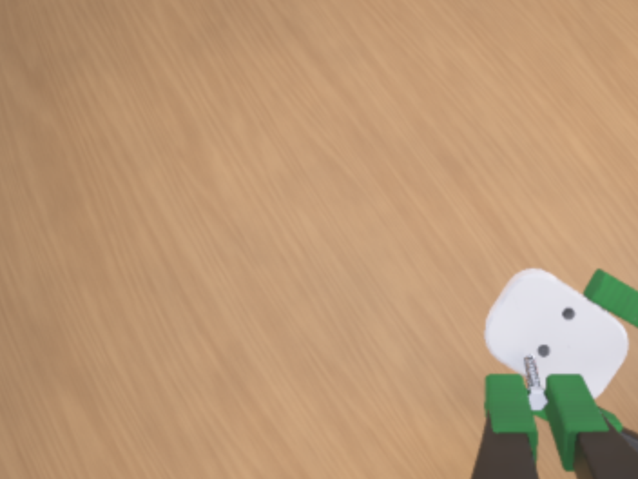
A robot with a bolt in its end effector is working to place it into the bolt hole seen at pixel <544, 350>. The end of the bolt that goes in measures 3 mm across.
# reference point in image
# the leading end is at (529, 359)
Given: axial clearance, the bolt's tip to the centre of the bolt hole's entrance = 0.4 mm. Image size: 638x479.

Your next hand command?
Swing the bolt's tail end 12° up in the image, pivoting on its leading end. Shift the bolt 3.5 mm right and 2.1 mm up in the image. Then push it straight in.

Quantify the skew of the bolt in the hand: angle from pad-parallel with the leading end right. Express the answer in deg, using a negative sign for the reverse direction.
3
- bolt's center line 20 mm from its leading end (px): (535, 396)
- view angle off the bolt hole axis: 12°
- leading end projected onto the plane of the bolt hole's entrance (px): (529, 359)
